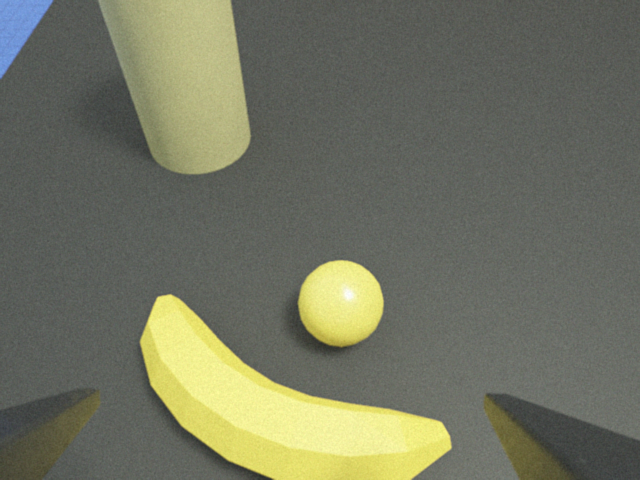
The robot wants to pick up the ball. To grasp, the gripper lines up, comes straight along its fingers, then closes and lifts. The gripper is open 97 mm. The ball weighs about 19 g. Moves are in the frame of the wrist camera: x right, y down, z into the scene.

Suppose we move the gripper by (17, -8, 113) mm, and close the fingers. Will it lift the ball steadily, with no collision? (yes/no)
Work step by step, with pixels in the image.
Open fingertips: (237, 307) and (446, 309)
Their height above the table: 21 mm
Way in: clear.
The fingers overlap it by 16 mm from their tips.
Width at the pads: 37 mm
Once gripped, the pads press on it about 15° from head-on.
Weight: about 19 g
Center of mass: (340, 303)
The pads can hold that.
Answer: yes

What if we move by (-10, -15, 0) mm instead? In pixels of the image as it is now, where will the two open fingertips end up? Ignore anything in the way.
(59, 336) and (442, 340)

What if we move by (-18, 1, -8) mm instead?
(13, 410) and (419, 415)

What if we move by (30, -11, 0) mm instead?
(218, 355) and (604, 359)

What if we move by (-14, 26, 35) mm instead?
(101, 447) and (405, 451)

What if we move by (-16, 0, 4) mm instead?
(45, 392) and (416, 396)

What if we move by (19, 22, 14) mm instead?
(187, 461) and (537, 466)
